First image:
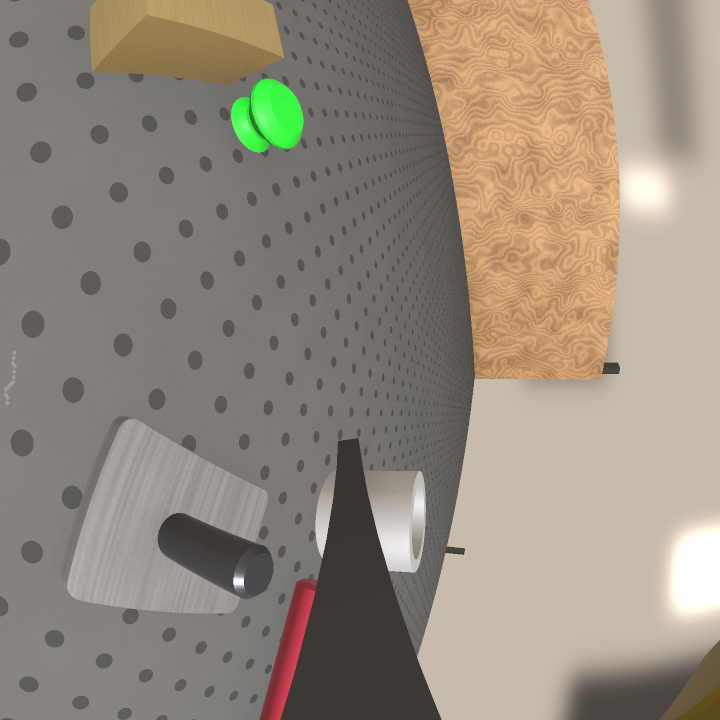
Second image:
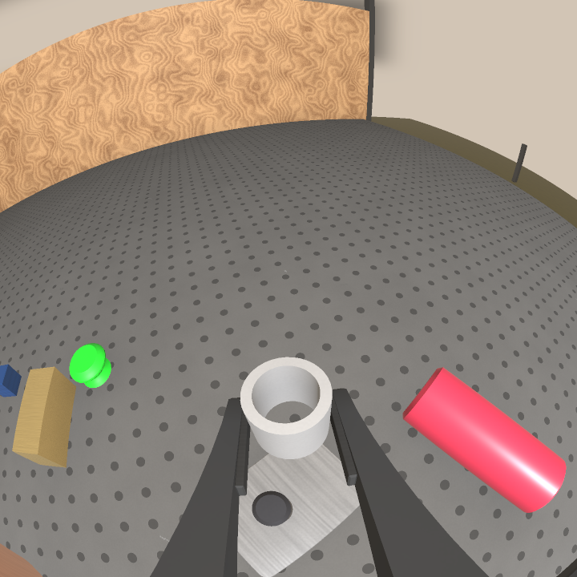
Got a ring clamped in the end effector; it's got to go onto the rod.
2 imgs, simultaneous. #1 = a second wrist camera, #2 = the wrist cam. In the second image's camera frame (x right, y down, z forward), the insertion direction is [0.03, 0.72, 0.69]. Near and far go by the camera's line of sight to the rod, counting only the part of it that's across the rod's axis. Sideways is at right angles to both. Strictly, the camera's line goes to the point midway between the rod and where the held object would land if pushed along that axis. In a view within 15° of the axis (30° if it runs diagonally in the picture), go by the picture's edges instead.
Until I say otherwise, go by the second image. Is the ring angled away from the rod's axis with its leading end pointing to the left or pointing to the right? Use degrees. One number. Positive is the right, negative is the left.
2

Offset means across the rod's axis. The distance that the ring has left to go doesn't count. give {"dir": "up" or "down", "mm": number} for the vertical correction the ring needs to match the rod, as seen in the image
{"dir": "down", "mm": 29.3}

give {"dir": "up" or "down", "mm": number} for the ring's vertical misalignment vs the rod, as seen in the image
{"dir": "up", "mm": 29.3}

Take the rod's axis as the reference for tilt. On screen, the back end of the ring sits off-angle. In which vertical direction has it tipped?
Up

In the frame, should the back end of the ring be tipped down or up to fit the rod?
down
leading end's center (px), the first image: (335, 516)
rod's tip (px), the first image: (259, 574)
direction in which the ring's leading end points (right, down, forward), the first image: [-0.95, 0.07, 0.31]
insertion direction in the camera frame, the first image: [-0.92, 0.00, 0.40]
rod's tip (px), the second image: (270, 508)
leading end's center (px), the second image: (291, 424)
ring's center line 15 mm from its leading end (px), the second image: (287, 404)
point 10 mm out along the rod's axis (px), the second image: (267, 508)
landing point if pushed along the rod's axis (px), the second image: (291, 426)
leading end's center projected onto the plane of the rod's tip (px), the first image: (329, 515)

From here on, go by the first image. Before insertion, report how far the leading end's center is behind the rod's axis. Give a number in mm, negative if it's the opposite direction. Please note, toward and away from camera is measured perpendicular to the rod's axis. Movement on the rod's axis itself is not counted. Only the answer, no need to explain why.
23.7

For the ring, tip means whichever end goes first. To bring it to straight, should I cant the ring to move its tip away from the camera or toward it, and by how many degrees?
Tip away from the camera, 2°

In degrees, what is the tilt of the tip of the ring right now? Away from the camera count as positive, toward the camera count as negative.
-2°
